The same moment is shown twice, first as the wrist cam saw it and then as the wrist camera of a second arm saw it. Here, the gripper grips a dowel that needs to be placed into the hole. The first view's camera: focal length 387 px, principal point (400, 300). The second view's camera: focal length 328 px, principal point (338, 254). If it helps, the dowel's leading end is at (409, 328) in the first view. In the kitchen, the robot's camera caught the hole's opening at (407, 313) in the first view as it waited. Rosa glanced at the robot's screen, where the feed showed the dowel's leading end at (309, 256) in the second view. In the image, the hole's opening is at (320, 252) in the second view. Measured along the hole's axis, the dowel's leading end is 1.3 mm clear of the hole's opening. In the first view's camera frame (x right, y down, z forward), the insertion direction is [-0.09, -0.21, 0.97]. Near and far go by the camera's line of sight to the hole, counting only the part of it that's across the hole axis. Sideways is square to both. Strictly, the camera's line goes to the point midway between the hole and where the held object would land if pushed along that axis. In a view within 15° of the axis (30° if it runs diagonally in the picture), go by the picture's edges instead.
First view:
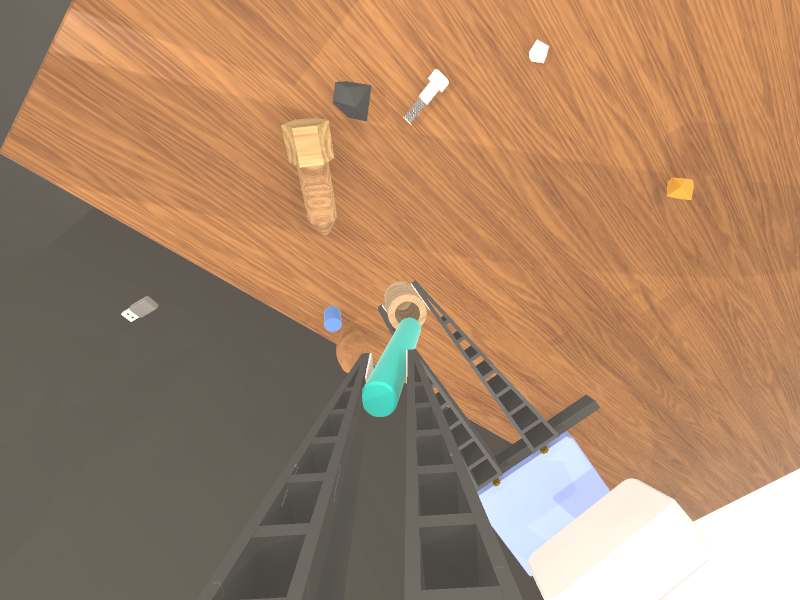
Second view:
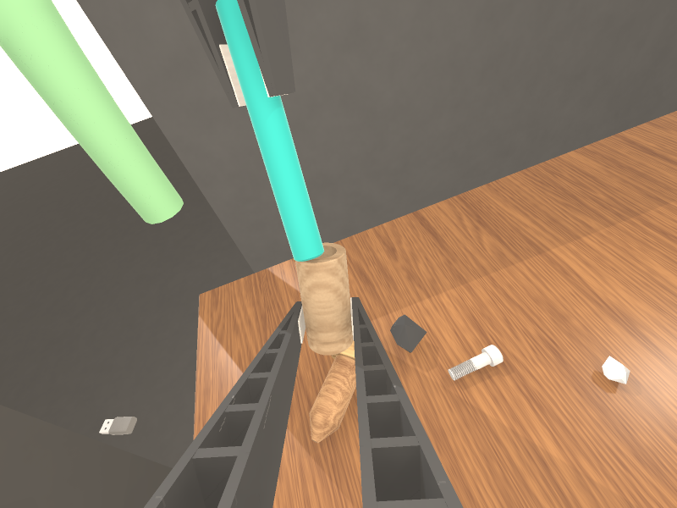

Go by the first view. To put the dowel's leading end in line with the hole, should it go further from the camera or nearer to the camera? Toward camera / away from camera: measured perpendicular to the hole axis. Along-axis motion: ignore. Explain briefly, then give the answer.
The first view: tip at (409, 328), hole at (407, 313)
The second view: tip at (309, 256), hole at (320, 252)
Let g be the gap along the axis, d the offset away from the first view's camera, and s the offset to the right in the first view
s ≈ -1.7 mm
In the first view it looks 7.2 mm out along the axis: 0.27 g + 0.96 d + 0.02 s = 7.2
In the second view it looks -1.2 mm out along the axis: 0.92 g - 0.37 d - 0.13 s = -1.2
Solving: g = 1.3 mm, d = 7.2 mm
So: nearer
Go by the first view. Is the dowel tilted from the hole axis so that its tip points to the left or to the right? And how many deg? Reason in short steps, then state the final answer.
Tip at (409, 328)
50 mm back along its center line: (394, 362)
If it were straight, that would be at (424, 365)
The difference has a component of 26.4 px to the left
At about 2.63 px/mm, that's 26.4 / 2.63 = 10.0 mm
Its tail end leans asin(10.0 / 50) = 12° that way, so its tip points to the right
So: 12° right
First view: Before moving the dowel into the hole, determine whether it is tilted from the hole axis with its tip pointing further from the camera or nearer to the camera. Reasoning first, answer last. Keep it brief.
Tip at (409, 328)
50 mm back along its center line: (394, 362)
If it were straight, that would be at (424, 365)
The difference has a component of 13.4 px nearer to the camera
At about 2.46 px/mm, that's 13.4 / 2.46 = 5.4 mm
Its tail end leans asin(5.4 / 50) = 6° that way, so its tip points further from the camera
So: further
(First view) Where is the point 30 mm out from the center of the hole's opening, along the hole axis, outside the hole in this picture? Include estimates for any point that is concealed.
(415, 331)
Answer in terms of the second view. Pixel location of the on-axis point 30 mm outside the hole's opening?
(310, 173)
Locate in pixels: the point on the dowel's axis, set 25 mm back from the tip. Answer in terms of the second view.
(289, 189)
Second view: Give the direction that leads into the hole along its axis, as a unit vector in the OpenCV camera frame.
[0.09, 0.91, 0.40]
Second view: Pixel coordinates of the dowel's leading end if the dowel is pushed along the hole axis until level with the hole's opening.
(310, 259)
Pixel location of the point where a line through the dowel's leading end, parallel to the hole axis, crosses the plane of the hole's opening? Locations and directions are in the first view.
(409, 327)
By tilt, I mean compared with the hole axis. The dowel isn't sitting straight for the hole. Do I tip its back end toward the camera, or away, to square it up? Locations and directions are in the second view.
Toward
